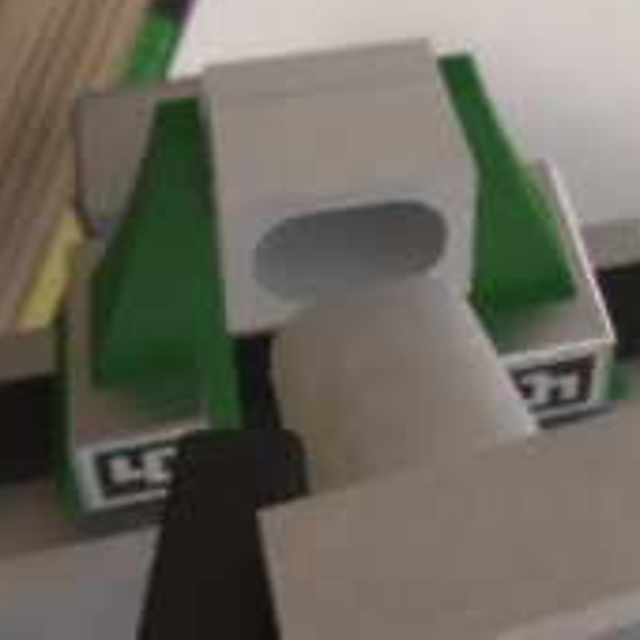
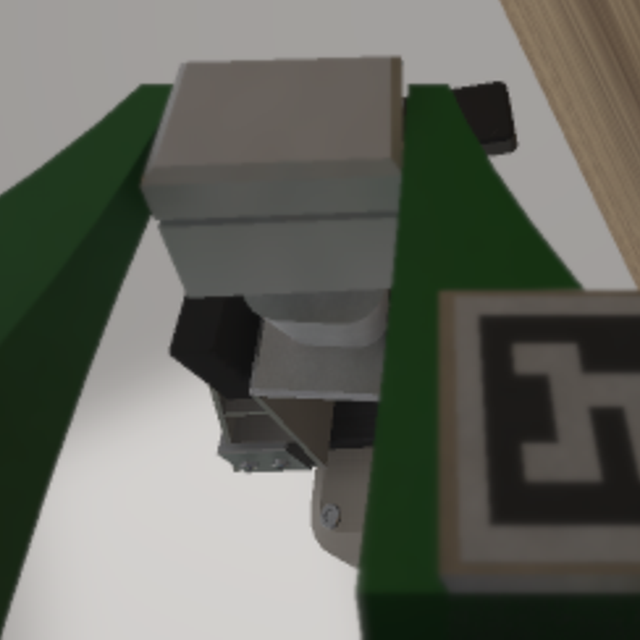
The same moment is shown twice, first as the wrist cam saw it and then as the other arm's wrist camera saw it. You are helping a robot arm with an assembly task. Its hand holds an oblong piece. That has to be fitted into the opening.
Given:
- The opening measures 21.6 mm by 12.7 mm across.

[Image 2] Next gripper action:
Swing the oblong piece's tail end 4° left and 20° towards the camera, pivoting on its tip. Twist it 5° clockwise, as seen from its tail end. Then push it straight in.
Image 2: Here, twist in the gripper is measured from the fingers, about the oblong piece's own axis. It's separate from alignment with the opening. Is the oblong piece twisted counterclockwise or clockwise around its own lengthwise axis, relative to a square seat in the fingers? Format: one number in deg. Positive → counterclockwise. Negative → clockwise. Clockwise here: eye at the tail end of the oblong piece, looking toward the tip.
5
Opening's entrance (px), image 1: [351, 251]
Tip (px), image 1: [373, 344]
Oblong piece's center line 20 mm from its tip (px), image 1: [421, 464]
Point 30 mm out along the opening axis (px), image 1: [412, 509]
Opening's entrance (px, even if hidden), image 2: [305, 228]
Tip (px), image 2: [314, 277]
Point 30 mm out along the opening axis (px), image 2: [326, 334]
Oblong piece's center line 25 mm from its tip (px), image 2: [329, 301]
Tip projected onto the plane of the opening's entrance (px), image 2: [305, 230]
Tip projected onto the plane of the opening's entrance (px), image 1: [351, 253]
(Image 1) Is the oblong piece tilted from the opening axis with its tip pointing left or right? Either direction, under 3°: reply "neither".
Left
